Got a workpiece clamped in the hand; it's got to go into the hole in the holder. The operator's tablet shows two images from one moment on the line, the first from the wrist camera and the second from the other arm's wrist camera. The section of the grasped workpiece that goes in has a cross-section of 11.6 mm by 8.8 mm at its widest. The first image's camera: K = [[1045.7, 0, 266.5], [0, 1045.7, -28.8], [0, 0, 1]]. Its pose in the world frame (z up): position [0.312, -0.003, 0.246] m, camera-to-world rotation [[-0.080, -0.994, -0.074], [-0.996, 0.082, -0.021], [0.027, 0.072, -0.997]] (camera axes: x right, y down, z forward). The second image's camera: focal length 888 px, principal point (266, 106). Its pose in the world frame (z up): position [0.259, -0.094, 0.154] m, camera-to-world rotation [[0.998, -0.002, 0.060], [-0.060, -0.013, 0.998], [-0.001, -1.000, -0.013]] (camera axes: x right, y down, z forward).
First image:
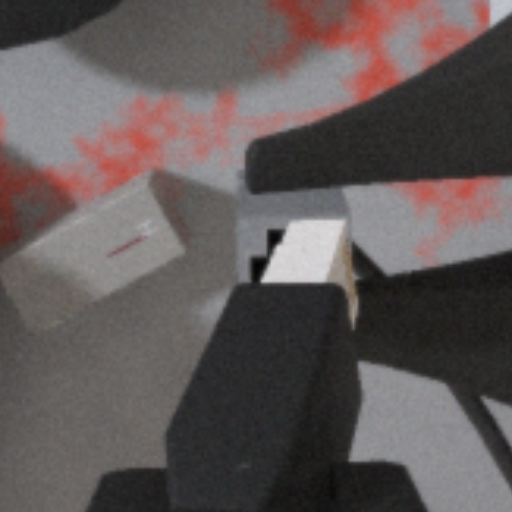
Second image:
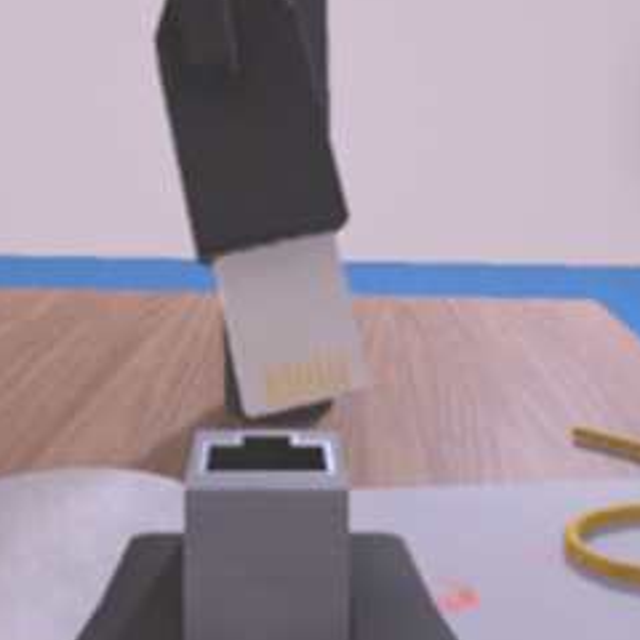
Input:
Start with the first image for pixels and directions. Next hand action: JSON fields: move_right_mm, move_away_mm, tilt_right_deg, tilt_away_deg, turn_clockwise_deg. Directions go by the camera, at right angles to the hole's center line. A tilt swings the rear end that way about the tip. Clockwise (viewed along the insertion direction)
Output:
{"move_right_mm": -3.9, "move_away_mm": 3.3, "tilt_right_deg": 17, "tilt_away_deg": -11, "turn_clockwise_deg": 7}
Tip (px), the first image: (325, 262)
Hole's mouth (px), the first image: (295, 275)
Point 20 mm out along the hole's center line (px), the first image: (304, 342)
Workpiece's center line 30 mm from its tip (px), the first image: (264, 442)
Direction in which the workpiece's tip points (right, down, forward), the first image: [0.24, -0.29, 0.93]
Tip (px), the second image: (307, 401)
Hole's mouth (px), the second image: (266, 457)
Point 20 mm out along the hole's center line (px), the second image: (266, 254)
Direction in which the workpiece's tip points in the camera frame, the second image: [0.22, 0.94, -0.26]
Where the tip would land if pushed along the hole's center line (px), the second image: (307, 471)
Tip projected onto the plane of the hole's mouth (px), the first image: (320, 244)

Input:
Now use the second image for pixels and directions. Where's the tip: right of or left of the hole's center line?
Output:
Right

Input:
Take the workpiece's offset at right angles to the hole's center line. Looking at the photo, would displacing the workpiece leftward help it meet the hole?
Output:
Yes

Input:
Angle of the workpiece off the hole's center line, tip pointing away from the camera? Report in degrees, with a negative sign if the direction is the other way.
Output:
-16
